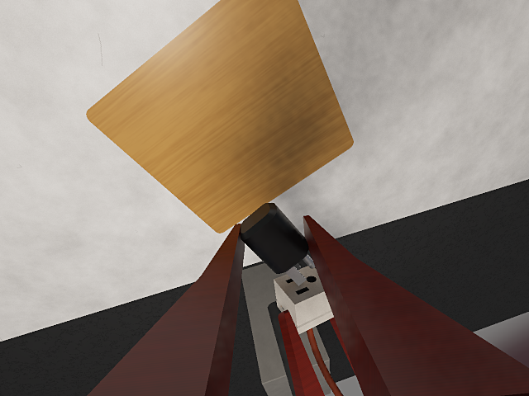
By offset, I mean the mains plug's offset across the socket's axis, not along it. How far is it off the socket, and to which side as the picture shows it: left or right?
2.2 mm to the right

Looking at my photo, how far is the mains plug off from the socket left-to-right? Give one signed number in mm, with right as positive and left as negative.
+2.2 mm

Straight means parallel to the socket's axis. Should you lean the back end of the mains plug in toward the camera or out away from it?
away

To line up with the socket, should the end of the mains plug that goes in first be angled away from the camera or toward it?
toward

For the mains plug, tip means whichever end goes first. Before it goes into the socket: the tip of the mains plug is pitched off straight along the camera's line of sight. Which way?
Away from the lens

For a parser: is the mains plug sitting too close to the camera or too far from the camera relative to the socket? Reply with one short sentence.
It is too far from the camera.

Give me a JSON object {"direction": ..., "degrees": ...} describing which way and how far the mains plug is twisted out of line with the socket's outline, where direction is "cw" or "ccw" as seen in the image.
{"direction": "cw", "degrees": 18}

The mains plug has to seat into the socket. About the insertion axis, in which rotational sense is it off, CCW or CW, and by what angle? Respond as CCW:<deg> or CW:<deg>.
CW:18

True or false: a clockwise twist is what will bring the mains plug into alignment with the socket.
False

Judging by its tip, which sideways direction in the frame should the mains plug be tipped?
Left

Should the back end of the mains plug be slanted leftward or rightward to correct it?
It should be slanted rightward.

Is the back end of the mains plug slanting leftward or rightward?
It slants leftward.
